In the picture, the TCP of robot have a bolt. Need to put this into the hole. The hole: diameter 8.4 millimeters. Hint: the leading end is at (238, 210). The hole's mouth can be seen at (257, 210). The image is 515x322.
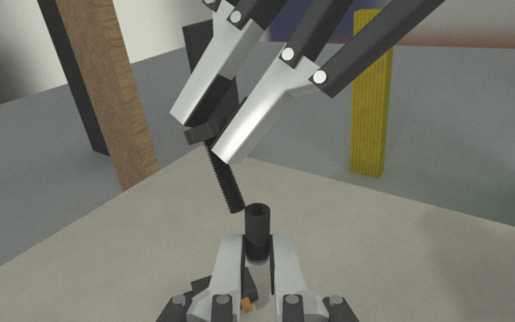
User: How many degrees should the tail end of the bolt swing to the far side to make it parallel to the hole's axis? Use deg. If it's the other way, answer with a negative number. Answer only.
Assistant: -21

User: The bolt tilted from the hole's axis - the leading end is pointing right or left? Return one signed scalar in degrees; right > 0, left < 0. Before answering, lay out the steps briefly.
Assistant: Leading end at (238, 210)
30 mm back along its center line: (213, 147)
If it were straight, that would be at (236, 150)
The difference has a component of 24.2 px left
At about 2.39 px/mm, that's 24.2 / 2.39 = 10.1 mm
Its tail end leans asin(10.1 / 30) = 20° that way, so its leading end points right
So: 20
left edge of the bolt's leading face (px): (230, 213)
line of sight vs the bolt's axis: 76°
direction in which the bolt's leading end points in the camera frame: [0.35, 0.93, 0.14]
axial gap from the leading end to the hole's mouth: 1.9 mm
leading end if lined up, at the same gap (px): (257, 206)
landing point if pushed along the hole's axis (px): (238, 213)
